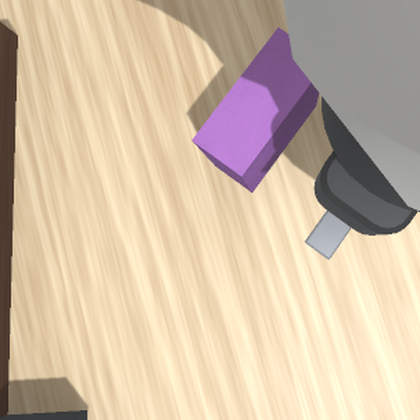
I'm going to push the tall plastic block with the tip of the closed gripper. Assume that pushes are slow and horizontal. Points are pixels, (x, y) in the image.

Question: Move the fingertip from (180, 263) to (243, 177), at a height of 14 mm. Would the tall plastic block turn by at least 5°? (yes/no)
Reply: no
